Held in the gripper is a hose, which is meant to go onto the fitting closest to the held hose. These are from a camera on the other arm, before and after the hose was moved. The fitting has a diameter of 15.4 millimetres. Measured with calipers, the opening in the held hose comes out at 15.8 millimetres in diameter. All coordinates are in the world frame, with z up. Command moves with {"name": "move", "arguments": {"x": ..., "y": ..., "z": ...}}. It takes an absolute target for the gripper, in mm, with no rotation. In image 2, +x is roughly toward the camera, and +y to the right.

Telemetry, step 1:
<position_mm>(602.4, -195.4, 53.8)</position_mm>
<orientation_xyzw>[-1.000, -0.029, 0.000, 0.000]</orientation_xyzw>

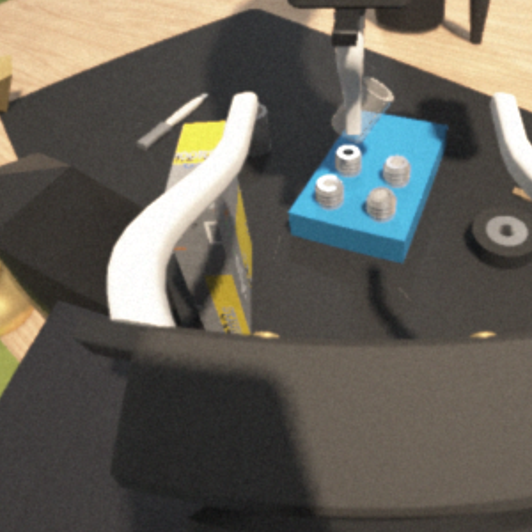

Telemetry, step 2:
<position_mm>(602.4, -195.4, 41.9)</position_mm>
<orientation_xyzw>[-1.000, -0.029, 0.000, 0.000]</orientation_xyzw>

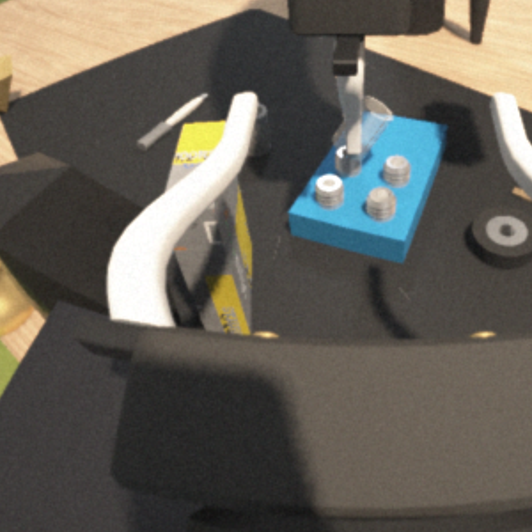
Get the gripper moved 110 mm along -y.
{"name": "move", "arguments": {"x": 602.4, "y": -305.4, "z": 41.9}}

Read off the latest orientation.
[-1.000, -0.029, 0.000, 0.000]
